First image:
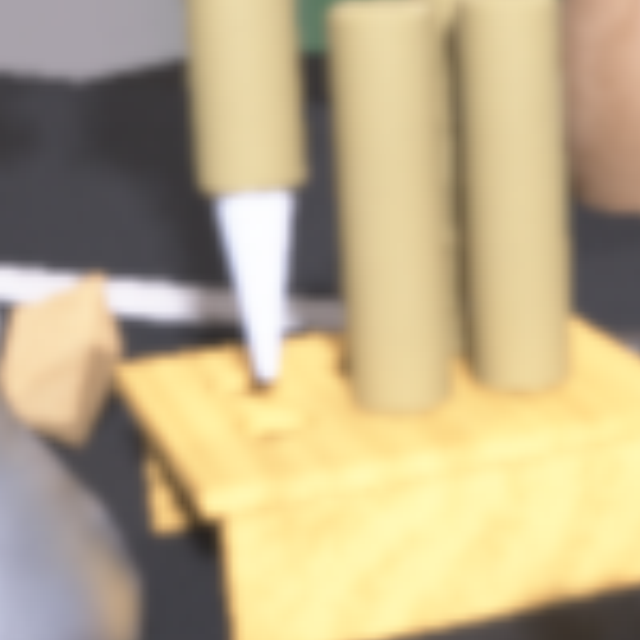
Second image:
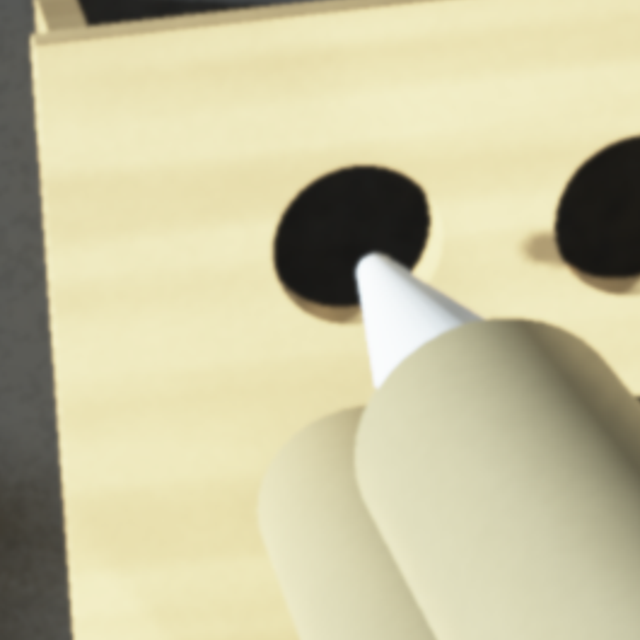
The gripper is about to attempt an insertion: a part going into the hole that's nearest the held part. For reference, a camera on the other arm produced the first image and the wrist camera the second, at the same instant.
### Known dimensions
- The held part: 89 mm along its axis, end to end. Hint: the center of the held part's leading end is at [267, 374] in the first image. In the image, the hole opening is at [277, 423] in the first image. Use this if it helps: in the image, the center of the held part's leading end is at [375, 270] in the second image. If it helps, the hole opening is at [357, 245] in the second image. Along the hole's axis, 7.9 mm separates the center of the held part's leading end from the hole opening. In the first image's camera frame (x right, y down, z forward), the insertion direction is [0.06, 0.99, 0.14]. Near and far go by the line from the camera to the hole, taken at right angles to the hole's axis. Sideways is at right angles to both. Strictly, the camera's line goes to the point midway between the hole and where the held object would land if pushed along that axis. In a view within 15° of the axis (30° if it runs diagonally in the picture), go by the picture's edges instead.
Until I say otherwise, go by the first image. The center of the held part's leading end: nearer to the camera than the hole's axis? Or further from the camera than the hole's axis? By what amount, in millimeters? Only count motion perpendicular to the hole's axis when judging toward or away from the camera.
0.5 mm nearer

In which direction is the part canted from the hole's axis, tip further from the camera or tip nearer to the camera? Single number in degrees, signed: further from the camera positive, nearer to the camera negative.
-1

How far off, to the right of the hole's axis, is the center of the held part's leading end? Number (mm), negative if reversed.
-0.9

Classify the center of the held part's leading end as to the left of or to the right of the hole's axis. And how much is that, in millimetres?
0.9 mm left
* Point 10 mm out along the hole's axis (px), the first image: [272, 359]
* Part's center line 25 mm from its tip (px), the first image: [254, 209]
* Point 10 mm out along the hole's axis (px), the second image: [385, 294]
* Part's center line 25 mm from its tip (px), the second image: [471, 414]
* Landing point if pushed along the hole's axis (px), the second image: [352, 232]
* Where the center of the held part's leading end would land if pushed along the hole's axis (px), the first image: [271, 424]

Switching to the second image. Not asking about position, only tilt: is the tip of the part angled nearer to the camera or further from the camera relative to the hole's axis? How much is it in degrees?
1 degree nearer

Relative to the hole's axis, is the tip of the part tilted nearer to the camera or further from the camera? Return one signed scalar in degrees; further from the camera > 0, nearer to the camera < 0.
-1
